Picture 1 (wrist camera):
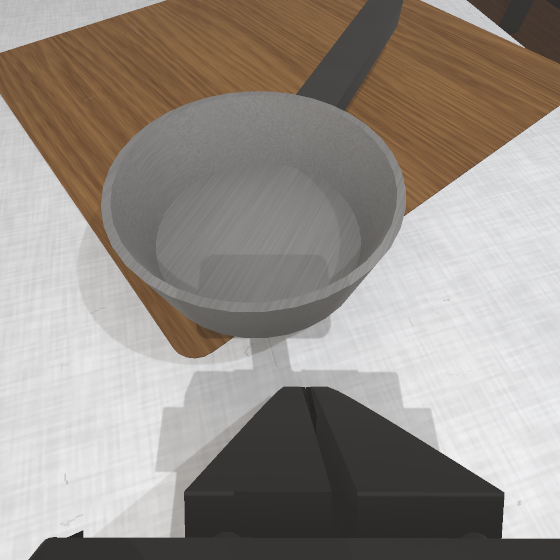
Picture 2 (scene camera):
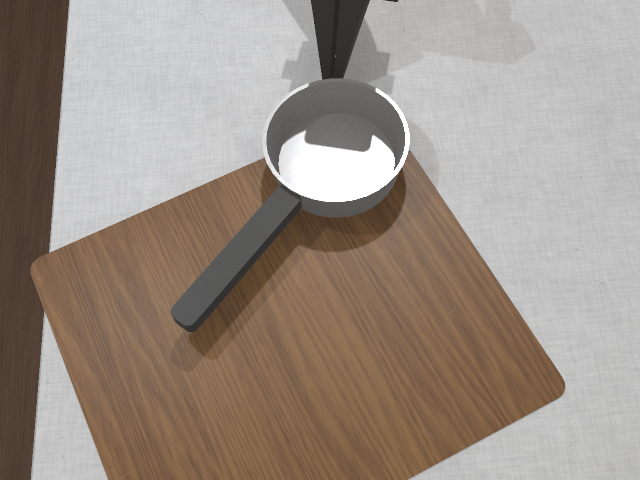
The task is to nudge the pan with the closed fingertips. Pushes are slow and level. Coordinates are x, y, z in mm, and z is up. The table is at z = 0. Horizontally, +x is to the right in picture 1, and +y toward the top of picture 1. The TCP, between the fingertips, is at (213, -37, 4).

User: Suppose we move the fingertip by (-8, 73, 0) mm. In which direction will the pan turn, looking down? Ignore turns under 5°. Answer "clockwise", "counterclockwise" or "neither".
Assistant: neither
